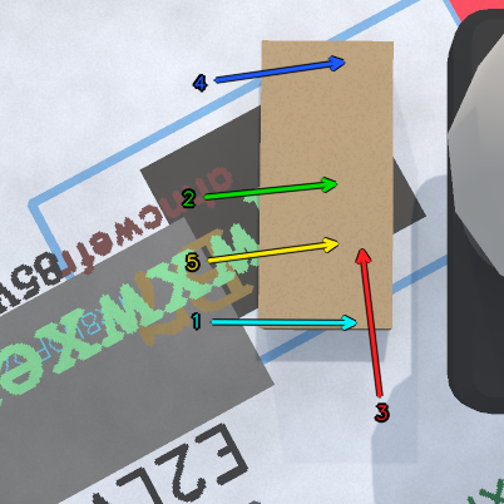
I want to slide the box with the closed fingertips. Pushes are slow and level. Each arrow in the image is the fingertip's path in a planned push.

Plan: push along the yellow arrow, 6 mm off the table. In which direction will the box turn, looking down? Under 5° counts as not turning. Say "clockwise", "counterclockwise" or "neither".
counterclockwise

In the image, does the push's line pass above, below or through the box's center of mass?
Below it

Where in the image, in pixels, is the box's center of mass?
[327, 190]

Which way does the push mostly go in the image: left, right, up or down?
right

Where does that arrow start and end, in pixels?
From [209, 260] to [335, 243]
